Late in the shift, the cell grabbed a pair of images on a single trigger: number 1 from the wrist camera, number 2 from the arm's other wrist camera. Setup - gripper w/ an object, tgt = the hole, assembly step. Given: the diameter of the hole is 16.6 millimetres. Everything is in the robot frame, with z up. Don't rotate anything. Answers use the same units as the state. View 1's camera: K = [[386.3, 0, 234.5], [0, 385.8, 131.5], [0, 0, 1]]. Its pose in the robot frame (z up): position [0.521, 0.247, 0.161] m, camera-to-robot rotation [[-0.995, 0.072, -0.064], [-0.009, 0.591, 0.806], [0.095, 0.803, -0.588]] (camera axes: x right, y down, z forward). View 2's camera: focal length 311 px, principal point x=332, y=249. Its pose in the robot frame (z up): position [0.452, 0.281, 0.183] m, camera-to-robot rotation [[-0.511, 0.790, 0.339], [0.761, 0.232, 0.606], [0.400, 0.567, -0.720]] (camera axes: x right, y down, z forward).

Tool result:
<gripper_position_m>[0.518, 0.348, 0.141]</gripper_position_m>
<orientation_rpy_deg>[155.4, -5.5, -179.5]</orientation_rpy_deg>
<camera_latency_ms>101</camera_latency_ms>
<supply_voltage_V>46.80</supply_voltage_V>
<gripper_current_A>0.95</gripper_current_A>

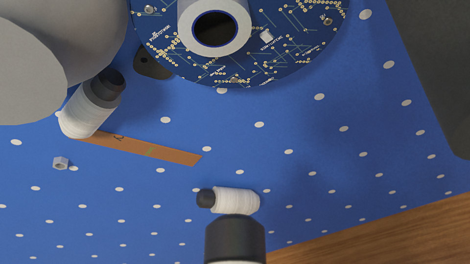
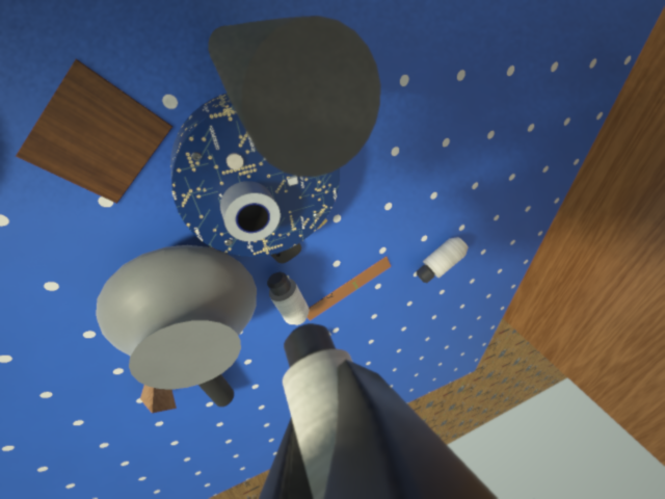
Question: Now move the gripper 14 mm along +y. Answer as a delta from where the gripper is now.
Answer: [0.000, 0.014, 0.000]

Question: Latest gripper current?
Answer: 0.95 A
